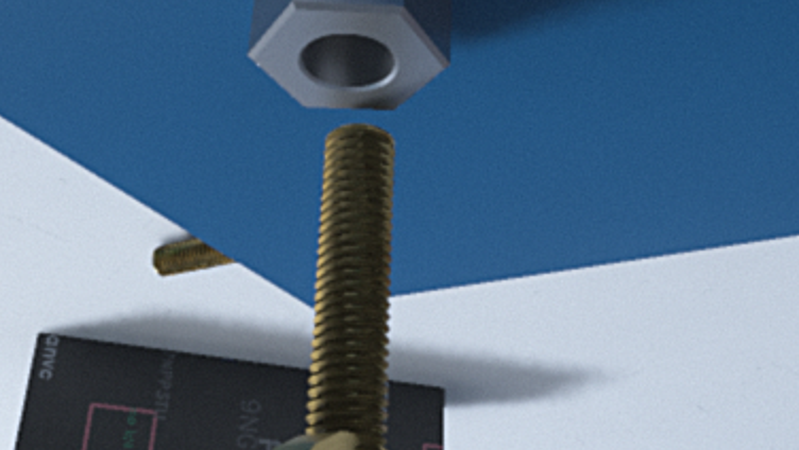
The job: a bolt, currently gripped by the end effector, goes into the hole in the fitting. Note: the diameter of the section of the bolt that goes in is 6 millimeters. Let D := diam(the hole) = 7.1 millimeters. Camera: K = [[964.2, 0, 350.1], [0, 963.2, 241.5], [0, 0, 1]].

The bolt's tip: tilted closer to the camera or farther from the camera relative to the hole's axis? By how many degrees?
Farther, 1.2 deg
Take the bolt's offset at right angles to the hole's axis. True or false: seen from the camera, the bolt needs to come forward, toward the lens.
True
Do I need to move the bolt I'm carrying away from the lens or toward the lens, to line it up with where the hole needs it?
I need to move it toward the lens.
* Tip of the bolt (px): (360, 140)
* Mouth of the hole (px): (348, 64)
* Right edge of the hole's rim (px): (394, 67)
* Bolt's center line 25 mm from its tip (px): (346, 436)
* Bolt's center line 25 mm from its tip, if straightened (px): (341, 438)
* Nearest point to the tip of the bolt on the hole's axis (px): (346, 81)
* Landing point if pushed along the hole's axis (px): (361, 124)
